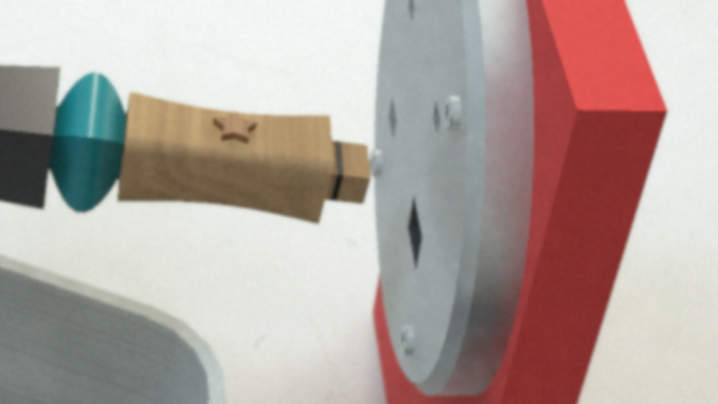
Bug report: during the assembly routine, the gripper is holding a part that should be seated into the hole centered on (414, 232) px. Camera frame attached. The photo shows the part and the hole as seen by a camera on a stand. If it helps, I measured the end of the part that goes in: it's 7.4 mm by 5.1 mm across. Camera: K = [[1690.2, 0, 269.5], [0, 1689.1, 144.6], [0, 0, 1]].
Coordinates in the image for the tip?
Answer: (366, 174)
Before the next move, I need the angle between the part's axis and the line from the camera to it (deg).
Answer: 80
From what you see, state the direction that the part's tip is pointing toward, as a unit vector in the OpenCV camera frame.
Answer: [0.99, 0.12, 0.12]
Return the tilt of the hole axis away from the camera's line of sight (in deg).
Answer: 79
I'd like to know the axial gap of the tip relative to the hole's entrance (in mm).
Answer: 7.5
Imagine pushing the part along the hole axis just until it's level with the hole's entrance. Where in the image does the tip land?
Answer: (417, 175)
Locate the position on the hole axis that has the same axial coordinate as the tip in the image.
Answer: (363, 232)
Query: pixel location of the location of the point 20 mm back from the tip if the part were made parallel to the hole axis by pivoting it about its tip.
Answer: (227, 172)
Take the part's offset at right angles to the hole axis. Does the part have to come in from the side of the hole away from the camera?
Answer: No
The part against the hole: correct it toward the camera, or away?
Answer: away
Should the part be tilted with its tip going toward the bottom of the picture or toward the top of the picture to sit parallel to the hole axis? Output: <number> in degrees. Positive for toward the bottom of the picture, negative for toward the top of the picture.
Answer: -6
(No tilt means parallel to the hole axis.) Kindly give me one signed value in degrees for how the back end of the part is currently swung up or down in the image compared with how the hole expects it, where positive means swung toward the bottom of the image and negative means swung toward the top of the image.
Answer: -6°
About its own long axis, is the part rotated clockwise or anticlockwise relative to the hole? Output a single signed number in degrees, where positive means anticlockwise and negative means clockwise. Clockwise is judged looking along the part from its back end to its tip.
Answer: 0
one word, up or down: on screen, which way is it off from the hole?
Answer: up
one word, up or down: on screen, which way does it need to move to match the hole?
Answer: down
